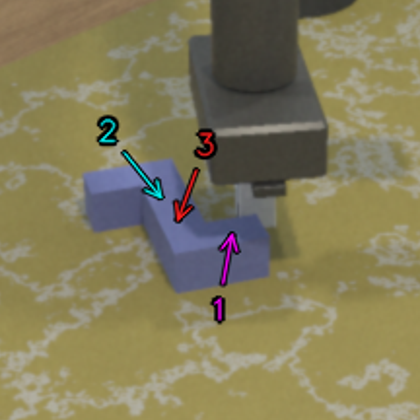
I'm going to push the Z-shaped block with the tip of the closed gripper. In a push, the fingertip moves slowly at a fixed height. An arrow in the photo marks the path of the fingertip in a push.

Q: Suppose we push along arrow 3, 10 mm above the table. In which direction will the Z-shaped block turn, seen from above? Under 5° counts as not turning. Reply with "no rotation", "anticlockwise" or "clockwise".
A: anticlockwise
